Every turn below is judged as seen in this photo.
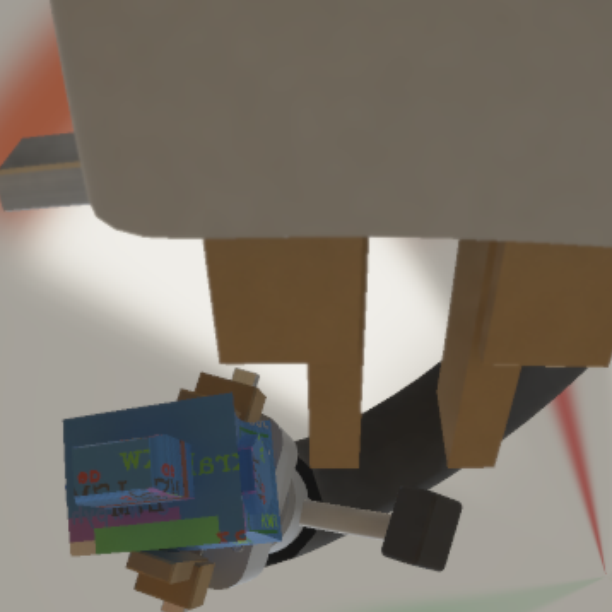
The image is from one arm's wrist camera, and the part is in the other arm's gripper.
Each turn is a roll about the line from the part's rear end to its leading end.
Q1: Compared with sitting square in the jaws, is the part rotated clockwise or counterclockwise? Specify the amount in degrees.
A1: 23° counterclockwise
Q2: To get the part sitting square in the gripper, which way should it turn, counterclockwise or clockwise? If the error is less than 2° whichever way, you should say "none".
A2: clockwise
